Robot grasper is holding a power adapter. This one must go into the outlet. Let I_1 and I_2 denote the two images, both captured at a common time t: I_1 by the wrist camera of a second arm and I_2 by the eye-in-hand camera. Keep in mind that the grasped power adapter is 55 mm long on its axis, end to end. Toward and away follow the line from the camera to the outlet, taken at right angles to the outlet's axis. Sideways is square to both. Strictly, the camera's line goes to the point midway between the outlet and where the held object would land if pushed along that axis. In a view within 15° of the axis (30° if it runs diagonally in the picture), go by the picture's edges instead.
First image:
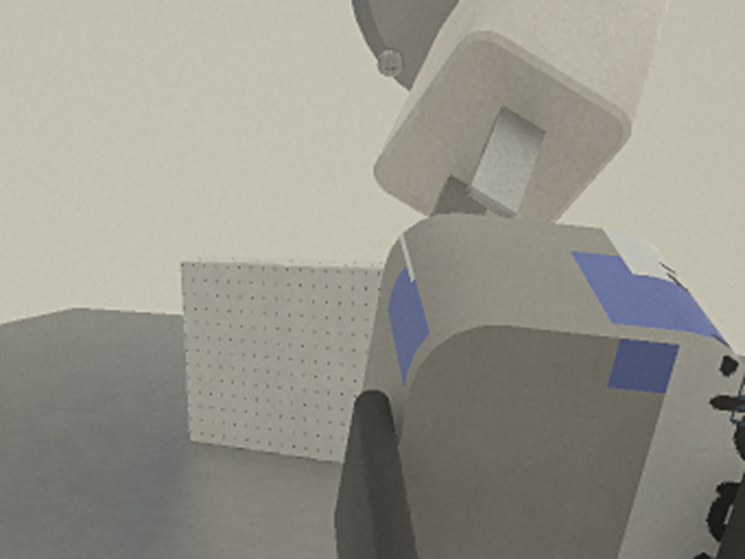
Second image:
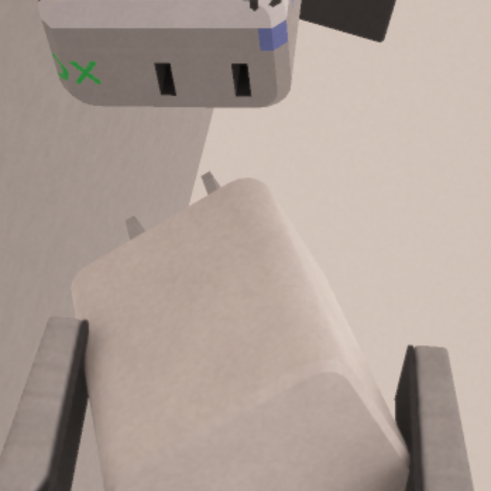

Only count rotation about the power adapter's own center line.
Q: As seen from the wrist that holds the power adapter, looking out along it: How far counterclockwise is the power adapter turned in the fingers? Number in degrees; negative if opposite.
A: 31
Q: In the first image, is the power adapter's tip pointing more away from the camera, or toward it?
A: toward
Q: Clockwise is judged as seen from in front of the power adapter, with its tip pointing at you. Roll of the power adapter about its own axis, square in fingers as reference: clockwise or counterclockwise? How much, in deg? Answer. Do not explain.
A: clockwise, 31 degrees
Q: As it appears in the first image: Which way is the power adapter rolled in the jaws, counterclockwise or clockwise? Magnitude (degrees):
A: clockwise, 31 degrees
